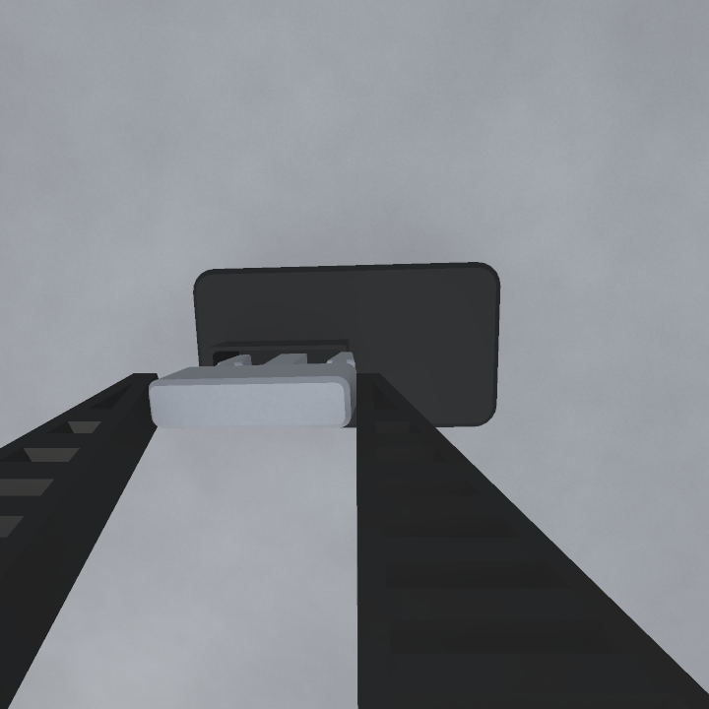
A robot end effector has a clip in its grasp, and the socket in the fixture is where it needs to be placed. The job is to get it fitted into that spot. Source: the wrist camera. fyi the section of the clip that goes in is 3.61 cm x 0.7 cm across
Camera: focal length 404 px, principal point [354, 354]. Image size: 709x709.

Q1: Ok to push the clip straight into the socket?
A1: Not yet. Tilt the clip's tail end 3.7 degrees right, pivoting on its leading end. Shift the clip 0.0058 m left. Then push it straight in.
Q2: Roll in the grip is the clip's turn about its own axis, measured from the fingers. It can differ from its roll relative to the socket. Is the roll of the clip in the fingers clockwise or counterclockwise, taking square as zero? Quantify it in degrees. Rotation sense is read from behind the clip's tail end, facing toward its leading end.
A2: counterclockwise, 2.7 degrees
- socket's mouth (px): [277, 364]
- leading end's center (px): [295, 365]
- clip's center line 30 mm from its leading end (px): [258, 394]
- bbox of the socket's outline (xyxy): [212, 349, 342, 379]
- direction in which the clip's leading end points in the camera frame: [0.11, -0.17, 0.98]
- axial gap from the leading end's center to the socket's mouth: 0.0029 m
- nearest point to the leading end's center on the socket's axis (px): [274, 366]
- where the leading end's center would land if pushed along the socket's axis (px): [297, 363]
